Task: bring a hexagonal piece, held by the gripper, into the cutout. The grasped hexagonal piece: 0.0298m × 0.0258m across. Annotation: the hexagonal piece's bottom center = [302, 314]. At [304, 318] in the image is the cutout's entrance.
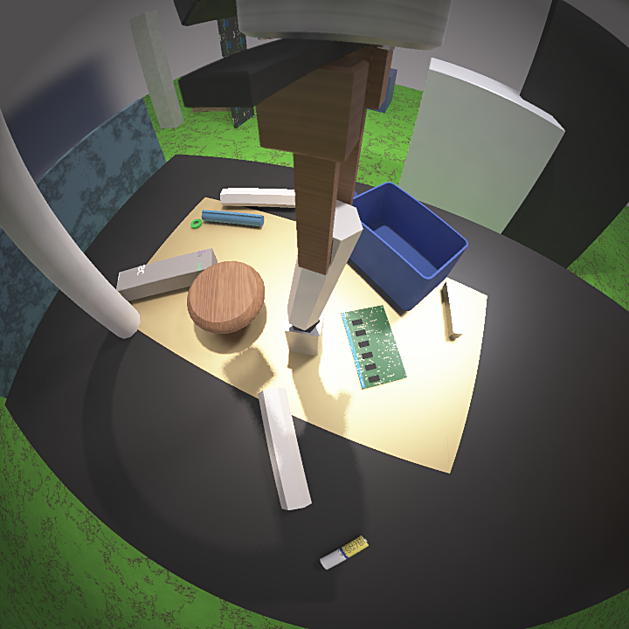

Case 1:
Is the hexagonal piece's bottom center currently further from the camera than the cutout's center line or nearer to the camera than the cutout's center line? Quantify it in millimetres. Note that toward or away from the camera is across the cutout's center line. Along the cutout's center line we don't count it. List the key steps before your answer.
Bottom at [302, 314], cutout at [304, 318]
Gap along the axis ≈ 21.5 mm
Pushed straight in, it lands at [303, 324]
Its miss has a component of 5.8 px nearer to the camera
Scale that way ≈ 0.96 px/mm
Offset = 5.8 / 0.96 = 6.0 mm
Answer: nearer, 6.0 mm
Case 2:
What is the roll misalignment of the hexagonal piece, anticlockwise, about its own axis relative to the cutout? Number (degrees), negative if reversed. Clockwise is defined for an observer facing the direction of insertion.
-10
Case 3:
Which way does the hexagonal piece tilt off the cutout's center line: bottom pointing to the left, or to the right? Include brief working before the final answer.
Bottom at [302, 314]
50 mm back along its center line: [311, 286]
If it were straight, that would be at [300, 283]
The difference has a component of 10.8 px to the right
At about 1.41 px/mm, that's 10.8 / 1.41 = 7.7 mm
Its upper end leans asin(7.7 / 50) = 9° that way, so its bottom points to the left
Answer: left
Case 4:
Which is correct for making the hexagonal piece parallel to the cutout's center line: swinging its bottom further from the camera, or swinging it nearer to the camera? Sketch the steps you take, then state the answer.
Bottom at [302, 314]
50 mm back along its center line: [311, 286]
If it were straight, that would be at [300, 283]
The difference has a component of 3.5 px nearer to the camera
At about 1.18 px/mm, that's 3.5 / 1.18 = 3.0 mm
Its upper end leans asin(3.0 / 50) = 3° that way, so its bottom points further from the camera
Answer: nearer
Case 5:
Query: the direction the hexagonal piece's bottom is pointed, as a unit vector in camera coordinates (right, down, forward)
[-0.17, 0.39, 0.90]
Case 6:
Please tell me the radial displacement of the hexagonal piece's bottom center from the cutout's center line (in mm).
6.3 mm
